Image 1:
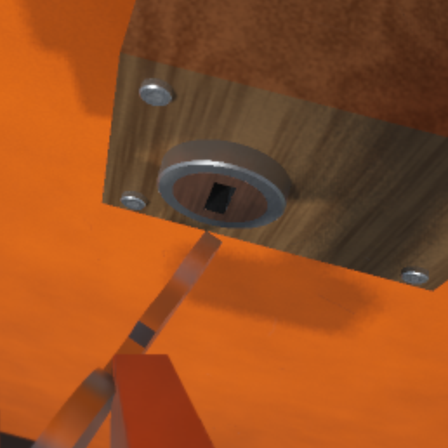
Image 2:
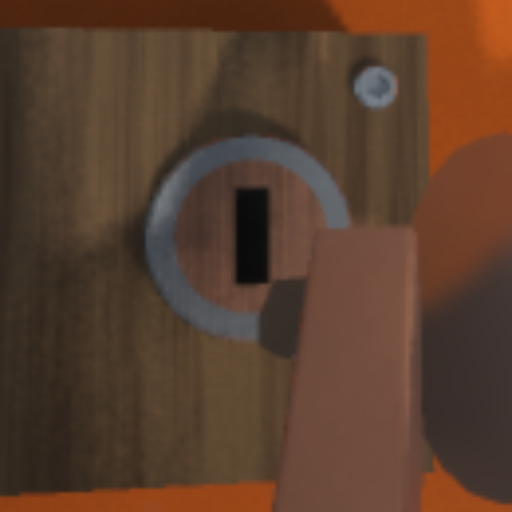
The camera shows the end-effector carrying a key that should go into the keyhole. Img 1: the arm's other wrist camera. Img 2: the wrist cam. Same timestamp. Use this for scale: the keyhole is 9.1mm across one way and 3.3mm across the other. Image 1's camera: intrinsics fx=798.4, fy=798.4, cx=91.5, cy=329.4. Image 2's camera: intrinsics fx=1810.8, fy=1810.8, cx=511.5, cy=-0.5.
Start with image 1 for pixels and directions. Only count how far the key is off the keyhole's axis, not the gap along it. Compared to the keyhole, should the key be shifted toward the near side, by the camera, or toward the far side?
Toward the far side, 9 mm.
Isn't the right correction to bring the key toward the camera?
No
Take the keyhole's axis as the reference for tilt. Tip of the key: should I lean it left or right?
Left.
